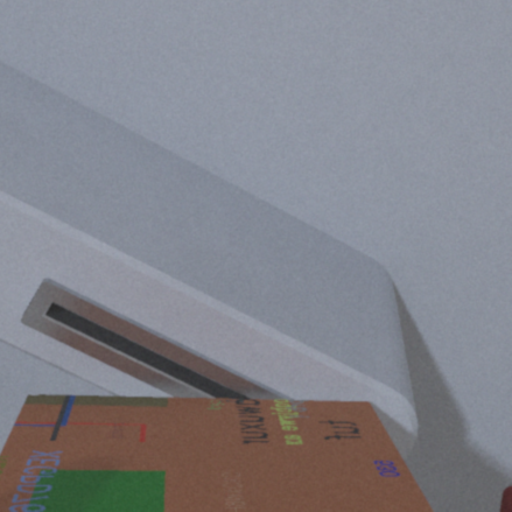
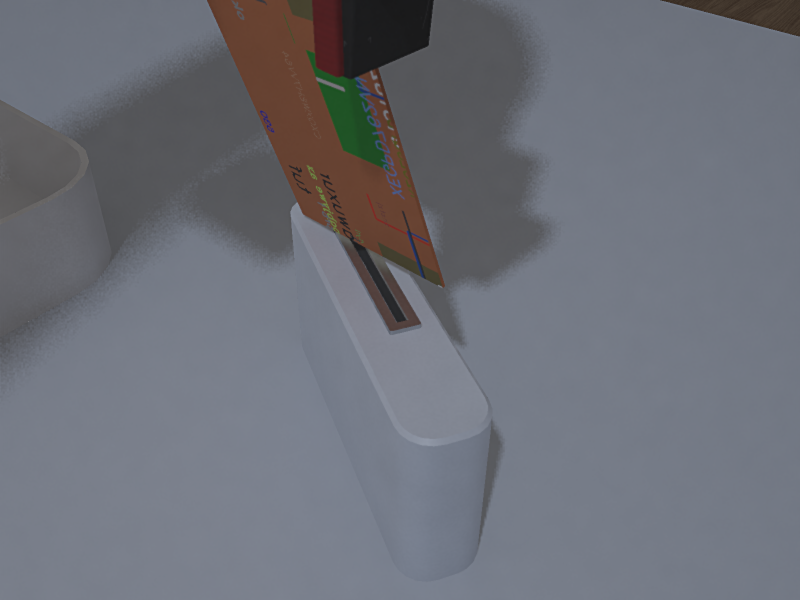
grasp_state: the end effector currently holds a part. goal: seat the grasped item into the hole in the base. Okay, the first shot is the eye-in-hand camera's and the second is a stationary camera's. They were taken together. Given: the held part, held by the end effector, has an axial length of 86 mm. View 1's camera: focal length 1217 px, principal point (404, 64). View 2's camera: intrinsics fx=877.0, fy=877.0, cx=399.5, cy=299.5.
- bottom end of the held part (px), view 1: (202, 400)
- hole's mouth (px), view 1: (204, 385)
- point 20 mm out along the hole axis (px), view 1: (195, 457)
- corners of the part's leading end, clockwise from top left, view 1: (37, 393), (360, 401), (360, 406), (37, 399)
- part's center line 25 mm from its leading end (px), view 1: (206, 447)
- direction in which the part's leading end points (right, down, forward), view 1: [-0.18, 0.01, 0.98]
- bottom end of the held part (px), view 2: (369, 248)
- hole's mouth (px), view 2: (365, 256)
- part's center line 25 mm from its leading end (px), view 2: (343, 179)
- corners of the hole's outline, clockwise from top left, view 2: (330, 203), (339, 201), (406, 319), (397, 321)
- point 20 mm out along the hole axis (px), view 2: (364, 193)
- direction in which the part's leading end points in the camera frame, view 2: [0.24, 0.64, 0.73]
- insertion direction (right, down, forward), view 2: [-0.01, 0.77, 0.64]
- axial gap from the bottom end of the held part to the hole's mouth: 2 mm
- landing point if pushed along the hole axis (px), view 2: (369, 254)
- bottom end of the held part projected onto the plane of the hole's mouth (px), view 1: (203, 393)

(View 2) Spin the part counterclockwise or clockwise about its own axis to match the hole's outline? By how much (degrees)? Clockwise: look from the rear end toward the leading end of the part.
26° clockwise

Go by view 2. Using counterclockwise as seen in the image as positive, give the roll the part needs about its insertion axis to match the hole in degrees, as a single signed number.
-26

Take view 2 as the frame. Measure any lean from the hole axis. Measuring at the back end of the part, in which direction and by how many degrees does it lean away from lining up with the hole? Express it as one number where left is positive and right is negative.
+15°

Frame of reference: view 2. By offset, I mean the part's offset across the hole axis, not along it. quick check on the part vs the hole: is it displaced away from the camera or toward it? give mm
away from the camera, 1 mm

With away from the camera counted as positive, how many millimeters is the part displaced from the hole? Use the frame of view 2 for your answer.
1 mm

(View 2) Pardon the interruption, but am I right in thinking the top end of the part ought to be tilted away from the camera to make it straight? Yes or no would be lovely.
Yes

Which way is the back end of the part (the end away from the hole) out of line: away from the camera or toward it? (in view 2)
Toward it
